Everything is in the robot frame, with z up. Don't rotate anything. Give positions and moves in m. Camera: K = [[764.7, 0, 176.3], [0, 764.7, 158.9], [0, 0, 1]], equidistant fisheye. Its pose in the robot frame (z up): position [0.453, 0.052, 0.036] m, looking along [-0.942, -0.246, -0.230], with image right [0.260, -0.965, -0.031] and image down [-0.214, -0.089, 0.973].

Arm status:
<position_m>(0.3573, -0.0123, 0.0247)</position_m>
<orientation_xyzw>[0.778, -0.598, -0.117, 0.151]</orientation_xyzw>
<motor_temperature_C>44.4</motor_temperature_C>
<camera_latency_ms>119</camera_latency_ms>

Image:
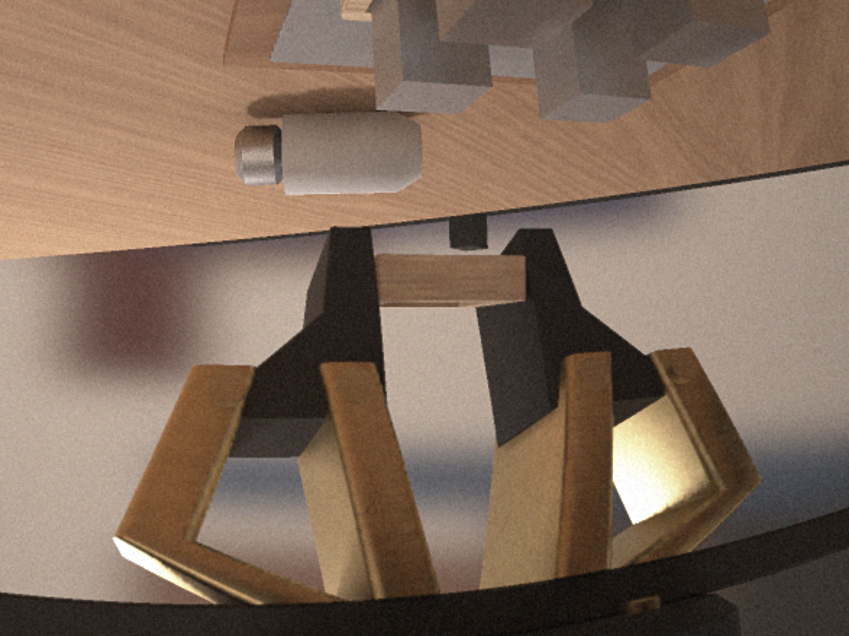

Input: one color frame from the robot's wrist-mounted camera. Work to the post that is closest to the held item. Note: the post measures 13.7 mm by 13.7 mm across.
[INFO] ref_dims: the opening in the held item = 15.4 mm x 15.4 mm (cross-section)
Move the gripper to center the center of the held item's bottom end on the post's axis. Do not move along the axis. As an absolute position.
(0.3622, -0.0108, 0.0247)
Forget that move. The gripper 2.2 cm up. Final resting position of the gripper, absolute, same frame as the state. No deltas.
(0.3573, -0.0123, 0.0467)
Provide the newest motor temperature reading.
44.4 C
